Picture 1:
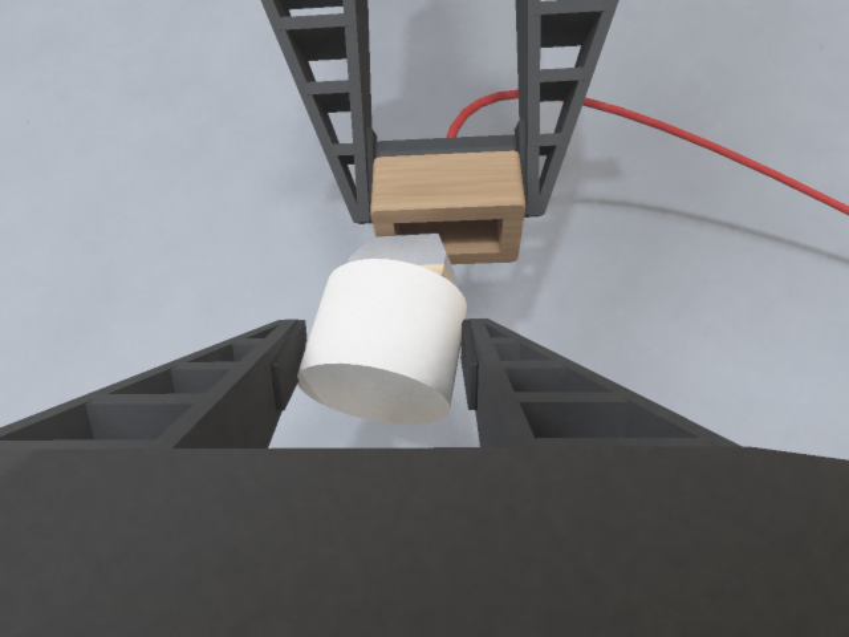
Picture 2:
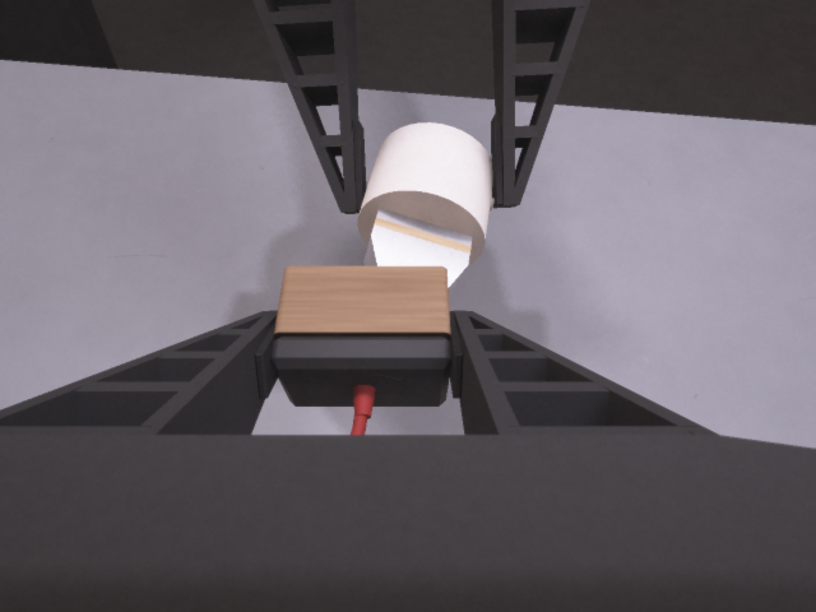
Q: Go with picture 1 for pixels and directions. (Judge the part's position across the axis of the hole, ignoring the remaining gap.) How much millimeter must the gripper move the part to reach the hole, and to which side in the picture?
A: 9.4 mm to the right
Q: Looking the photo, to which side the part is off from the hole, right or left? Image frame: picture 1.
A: Left
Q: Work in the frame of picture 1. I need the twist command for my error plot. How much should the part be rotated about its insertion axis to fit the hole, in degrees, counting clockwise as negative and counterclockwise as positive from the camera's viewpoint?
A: -14°
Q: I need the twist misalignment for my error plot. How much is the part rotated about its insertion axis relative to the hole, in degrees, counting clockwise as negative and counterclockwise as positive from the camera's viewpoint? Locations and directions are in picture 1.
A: 14°
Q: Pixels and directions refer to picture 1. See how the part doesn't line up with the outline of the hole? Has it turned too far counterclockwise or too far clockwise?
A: counterclockwise
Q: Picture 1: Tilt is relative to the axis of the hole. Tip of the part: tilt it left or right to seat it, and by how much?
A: Left by 10°
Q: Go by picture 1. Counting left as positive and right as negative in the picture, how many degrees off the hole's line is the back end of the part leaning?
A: 10°
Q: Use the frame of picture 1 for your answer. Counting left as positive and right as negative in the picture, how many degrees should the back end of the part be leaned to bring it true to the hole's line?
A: -10°
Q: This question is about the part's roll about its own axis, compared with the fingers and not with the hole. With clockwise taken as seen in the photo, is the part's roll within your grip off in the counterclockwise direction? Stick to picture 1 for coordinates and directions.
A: Yes
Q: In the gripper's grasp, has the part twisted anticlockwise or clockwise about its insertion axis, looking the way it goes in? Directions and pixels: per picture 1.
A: Anticlockwise
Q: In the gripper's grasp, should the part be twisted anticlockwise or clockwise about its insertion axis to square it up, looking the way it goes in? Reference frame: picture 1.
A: Clockwise
